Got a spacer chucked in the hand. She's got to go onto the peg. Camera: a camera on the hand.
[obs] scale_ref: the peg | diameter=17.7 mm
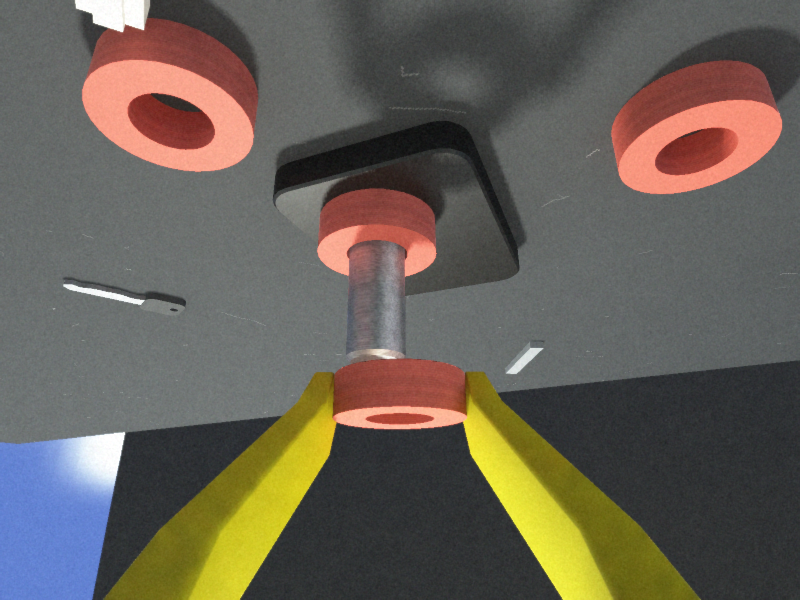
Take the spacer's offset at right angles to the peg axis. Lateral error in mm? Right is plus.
7.0 mm
